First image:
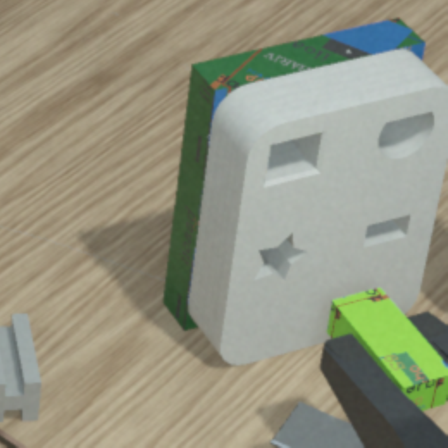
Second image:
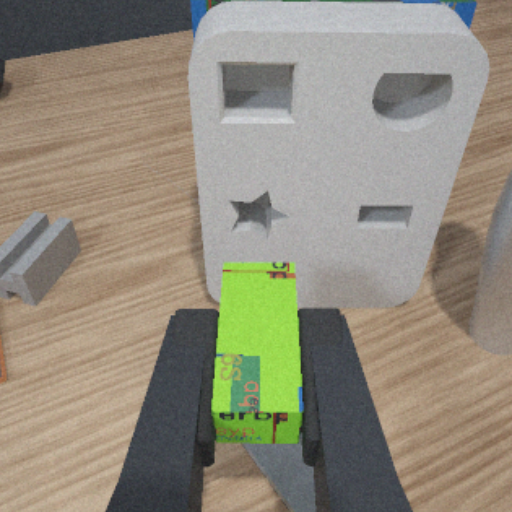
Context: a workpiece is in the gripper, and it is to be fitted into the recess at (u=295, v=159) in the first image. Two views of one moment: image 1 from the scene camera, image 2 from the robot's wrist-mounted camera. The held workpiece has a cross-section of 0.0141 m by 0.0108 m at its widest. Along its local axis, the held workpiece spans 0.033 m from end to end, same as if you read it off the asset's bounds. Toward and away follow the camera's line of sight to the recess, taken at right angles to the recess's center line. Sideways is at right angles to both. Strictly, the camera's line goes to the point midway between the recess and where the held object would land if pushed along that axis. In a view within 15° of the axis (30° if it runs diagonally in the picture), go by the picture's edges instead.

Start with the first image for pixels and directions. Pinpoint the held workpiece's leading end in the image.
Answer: [352, 309]
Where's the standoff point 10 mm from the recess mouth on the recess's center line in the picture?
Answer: [315, 181]
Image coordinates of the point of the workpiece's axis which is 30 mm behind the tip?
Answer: [417, 387]
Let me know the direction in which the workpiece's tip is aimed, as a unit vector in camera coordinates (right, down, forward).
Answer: [-0.36, -0.53, 0.76]
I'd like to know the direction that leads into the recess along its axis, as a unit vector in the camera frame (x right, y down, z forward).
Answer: [-0.37, -0.53, 0.76]
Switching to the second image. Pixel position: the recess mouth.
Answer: [257, 94]
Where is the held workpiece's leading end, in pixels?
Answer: [259, 280]
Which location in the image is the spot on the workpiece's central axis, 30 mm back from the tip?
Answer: [257, 410]
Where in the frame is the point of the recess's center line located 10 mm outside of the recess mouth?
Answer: [258, 116]
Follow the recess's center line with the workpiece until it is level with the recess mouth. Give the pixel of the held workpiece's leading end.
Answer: [258, 185]
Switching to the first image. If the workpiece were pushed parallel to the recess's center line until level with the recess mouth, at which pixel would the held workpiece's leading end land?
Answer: [285, 230]
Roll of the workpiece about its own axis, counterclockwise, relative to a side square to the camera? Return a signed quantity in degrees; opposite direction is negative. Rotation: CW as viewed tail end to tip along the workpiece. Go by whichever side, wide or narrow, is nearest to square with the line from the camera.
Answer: -36
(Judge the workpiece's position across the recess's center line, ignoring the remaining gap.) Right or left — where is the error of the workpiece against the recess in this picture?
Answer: Left
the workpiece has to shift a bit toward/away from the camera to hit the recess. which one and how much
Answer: toward, 19.2 mm
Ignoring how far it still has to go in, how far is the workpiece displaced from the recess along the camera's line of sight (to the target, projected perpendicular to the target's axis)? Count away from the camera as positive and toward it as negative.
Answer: +19.2 mm
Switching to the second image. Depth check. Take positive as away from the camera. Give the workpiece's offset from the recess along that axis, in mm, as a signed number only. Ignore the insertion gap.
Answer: +24.1
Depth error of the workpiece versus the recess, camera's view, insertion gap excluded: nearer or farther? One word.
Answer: farther
